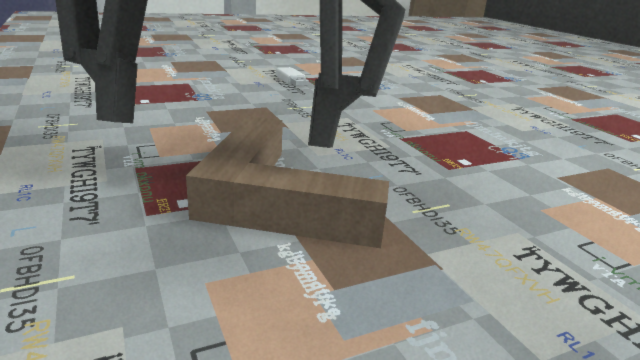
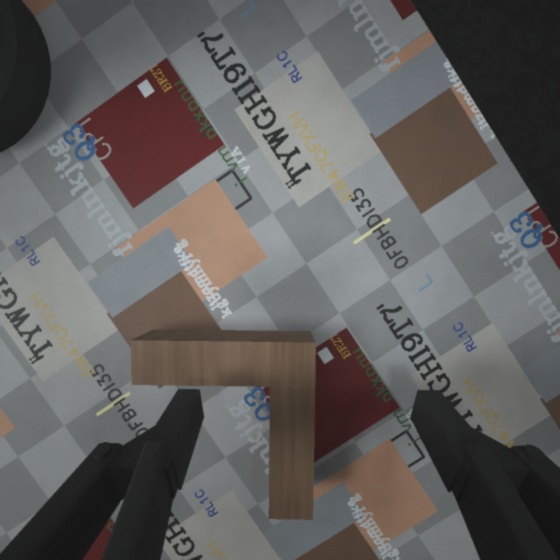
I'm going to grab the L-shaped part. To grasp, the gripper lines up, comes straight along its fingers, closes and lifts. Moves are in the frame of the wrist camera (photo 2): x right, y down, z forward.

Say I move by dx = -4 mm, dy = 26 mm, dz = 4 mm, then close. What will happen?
A finger catches its edge, and pushes it aside.

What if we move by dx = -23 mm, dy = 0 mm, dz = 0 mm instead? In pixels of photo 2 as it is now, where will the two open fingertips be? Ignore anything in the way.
(145, 403) and (356, 404)
